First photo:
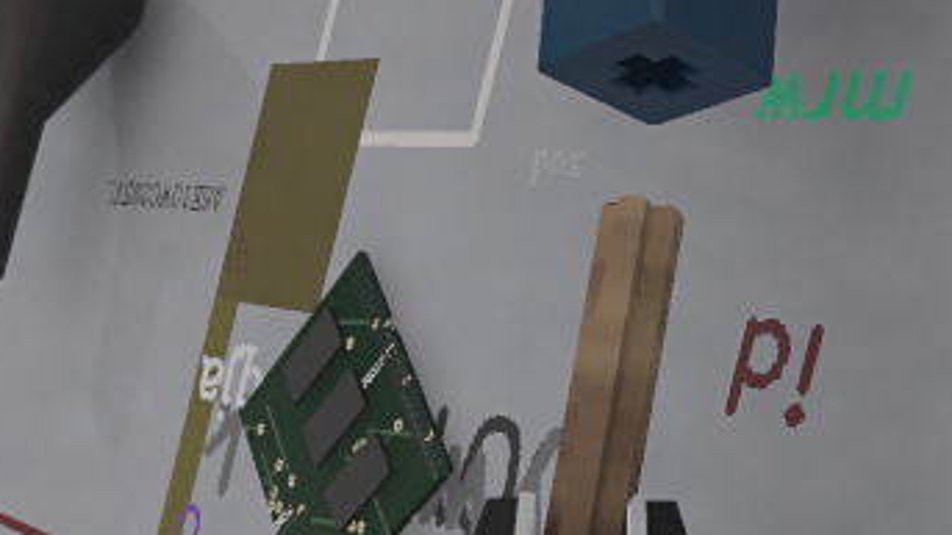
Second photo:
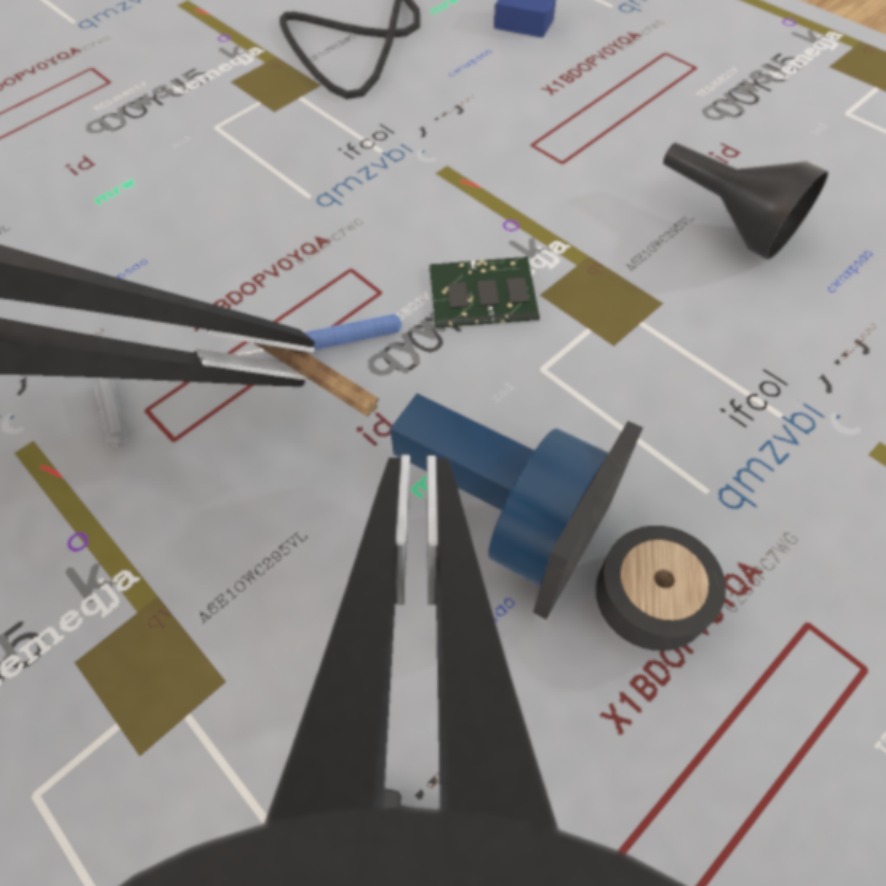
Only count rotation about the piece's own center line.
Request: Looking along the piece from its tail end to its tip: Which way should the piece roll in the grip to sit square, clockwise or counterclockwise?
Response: Clockwise

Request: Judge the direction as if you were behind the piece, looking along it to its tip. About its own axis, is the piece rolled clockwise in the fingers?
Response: No

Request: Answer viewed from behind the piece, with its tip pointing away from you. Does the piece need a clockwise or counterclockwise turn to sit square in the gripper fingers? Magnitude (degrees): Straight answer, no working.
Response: Clockwise, 19 deg
